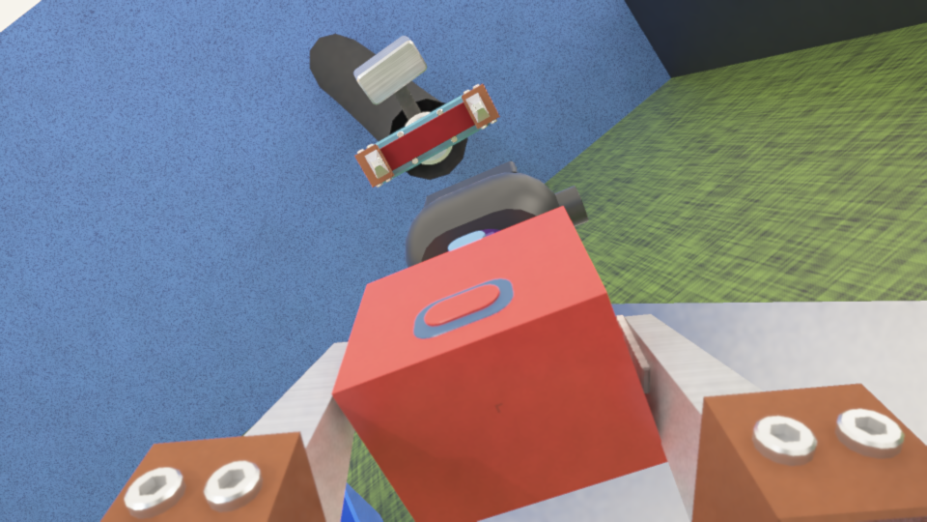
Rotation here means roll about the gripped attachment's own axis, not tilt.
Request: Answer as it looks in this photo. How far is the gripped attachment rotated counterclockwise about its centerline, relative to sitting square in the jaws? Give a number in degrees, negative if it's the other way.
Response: 18
